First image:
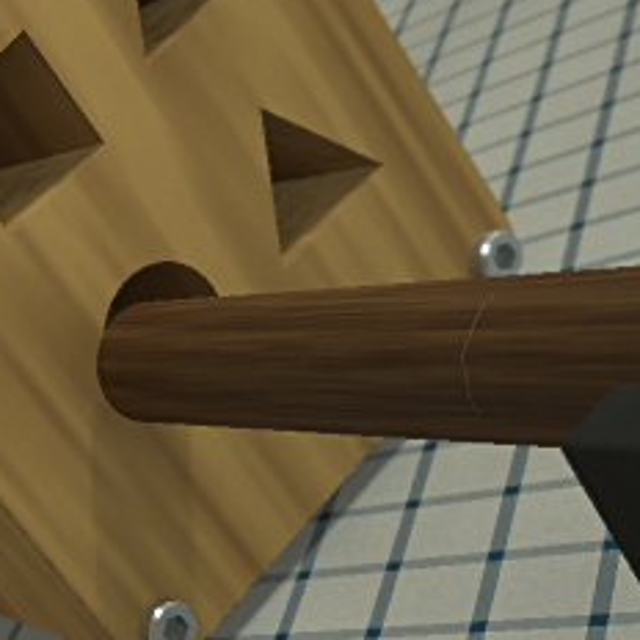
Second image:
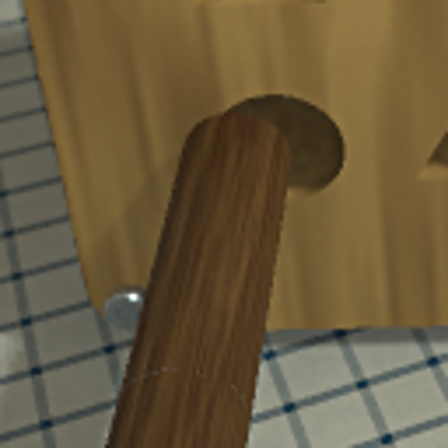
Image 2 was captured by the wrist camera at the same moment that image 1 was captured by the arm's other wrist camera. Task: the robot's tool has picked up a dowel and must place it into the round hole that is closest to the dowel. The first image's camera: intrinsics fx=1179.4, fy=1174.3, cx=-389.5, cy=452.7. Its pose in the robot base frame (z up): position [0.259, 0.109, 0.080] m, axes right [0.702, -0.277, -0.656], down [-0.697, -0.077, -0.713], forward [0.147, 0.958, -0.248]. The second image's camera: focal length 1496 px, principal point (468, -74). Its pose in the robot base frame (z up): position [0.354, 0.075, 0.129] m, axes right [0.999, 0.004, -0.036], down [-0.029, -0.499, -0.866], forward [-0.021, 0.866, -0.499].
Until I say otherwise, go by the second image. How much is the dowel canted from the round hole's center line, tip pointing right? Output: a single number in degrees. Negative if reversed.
0

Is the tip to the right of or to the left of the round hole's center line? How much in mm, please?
left, 4 mm

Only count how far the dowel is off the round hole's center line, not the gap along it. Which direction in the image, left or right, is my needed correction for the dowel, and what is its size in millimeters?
Right, 4 mm

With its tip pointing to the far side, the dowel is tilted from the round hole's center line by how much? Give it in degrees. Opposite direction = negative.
0
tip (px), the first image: (147, 362)
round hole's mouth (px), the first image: (166, 335)
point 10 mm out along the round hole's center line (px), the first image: (240, 333)
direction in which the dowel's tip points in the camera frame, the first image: [-0.28, -0.07, 0.96]
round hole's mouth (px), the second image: (277, 149)
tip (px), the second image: (237, 156)
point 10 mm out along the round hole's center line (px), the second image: (267, 205)
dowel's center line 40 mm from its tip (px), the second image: (181, 426)
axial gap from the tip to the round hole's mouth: 1 mm
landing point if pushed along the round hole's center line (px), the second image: (239, 147)
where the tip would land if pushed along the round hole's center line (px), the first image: (137, 362)

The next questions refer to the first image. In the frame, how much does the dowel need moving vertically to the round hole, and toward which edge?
3 mm, toward the top edge

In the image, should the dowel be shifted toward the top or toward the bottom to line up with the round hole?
Toward the top

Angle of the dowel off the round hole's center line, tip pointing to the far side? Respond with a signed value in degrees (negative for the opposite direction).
0
